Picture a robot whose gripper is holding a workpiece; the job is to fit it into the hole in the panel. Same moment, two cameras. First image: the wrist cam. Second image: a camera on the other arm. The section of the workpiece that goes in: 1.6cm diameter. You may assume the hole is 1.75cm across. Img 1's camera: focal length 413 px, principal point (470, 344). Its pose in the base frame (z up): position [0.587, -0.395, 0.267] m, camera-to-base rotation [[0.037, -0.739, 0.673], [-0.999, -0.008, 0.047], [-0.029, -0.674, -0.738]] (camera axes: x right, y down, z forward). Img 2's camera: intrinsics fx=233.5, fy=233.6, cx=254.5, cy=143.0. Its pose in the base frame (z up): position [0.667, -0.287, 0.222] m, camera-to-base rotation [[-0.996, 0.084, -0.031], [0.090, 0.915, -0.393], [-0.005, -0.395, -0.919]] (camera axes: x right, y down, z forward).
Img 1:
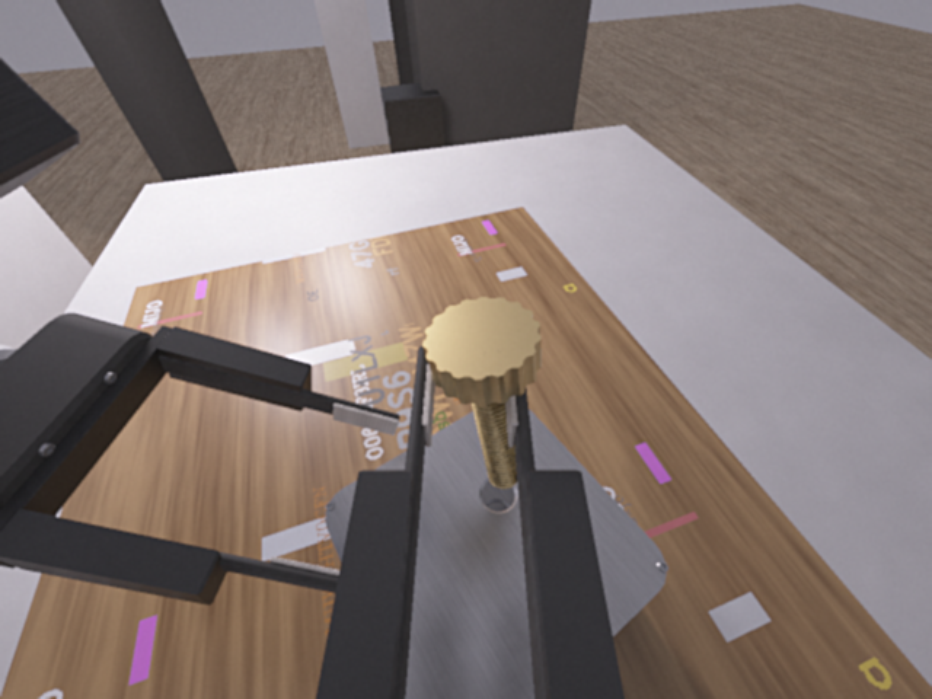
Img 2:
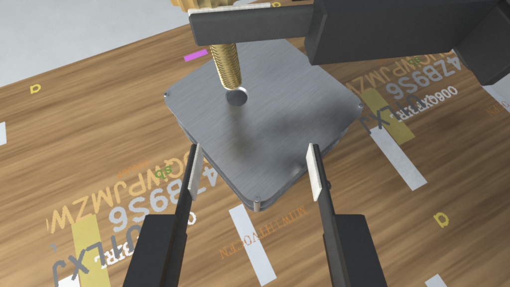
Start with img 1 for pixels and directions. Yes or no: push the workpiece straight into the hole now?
No. Swing the workpiece's tail end 6° right and 2° closer to the camera, pivoting on its leading end. Shift the workpiece 2.3 mm left and 2.7 mm closer to the camera. Then slide it straight in.
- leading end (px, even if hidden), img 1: (504, 474)
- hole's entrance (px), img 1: (498, 493)
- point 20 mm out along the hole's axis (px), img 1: (499, 476)
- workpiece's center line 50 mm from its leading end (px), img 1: (494, 413)
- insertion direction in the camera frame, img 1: [0.03, 0.67, 0.74]
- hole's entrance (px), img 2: (237, 96)
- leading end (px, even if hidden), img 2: (231, 81)
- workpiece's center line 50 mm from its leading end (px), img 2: (220, 32)
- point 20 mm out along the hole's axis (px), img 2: (235, 81)
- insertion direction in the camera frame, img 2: [0.01, 0.39, 0.92]
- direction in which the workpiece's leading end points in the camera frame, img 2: [0.04, 0.29, 0.96]
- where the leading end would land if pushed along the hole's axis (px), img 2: (233, 94)
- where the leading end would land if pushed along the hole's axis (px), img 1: (502, 488)
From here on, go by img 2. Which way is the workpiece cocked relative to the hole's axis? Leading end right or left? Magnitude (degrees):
right, 3°
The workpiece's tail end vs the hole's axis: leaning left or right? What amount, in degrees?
left, 3°
